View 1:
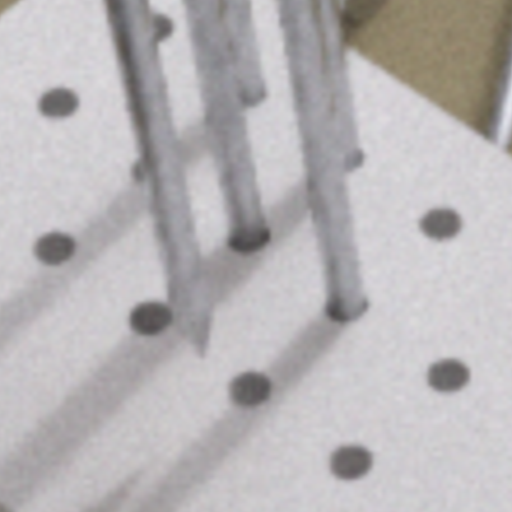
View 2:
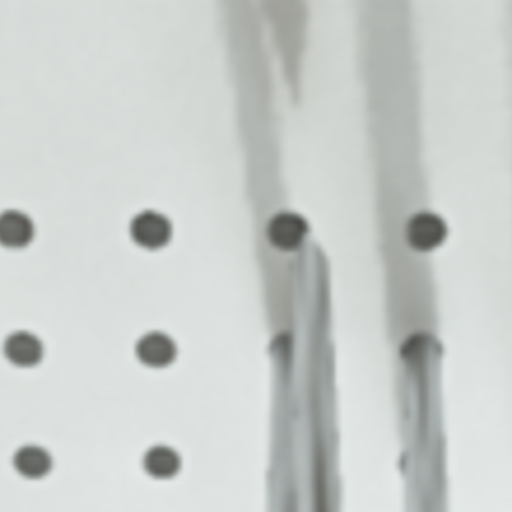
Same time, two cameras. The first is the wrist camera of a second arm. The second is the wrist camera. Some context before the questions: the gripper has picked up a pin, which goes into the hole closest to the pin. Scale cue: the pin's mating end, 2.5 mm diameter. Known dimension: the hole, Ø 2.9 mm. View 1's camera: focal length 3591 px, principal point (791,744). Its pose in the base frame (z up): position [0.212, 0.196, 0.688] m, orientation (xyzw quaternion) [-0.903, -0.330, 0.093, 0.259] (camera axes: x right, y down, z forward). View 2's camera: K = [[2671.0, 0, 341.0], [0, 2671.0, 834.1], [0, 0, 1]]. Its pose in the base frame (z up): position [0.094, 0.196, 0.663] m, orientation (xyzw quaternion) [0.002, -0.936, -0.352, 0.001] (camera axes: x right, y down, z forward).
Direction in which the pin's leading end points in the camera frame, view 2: [-0.03, -0.68, 0.74]
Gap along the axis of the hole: 4.2 mm
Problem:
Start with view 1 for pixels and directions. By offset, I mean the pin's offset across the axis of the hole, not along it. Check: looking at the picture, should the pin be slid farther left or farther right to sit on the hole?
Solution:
Farther right
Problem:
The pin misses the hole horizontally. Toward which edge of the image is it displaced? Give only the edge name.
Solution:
left
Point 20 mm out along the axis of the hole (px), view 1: (206,177)
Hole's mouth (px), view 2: (288,231)
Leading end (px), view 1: (201,356)
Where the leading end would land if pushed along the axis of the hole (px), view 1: (210,398)
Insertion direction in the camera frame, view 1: [0.00, 0.53, 0.85]
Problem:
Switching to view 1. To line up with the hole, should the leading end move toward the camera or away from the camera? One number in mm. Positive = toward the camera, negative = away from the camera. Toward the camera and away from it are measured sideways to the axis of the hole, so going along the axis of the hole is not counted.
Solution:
-0.1
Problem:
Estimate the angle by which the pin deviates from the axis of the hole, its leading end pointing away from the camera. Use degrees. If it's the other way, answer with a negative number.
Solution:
-2
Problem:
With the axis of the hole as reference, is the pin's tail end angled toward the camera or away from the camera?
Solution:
Away
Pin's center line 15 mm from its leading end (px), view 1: (166,189)
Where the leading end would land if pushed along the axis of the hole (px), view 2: (309,201)
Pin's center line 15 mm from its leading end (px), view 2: (313,365)
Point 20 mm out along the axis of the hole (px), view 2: (283,398)
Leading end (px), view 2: (308,234)
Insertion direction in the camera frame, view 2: [0.00, -0.66, 0.75]
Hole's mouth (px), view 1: (249,388)
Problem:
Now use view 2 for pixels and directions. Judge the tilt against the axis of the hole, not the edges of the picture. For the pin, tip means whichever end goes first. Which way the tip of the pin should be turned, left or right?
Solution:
It should be turned to the right.
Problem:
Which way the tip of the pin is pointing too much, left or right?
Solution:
It points too much to the left.
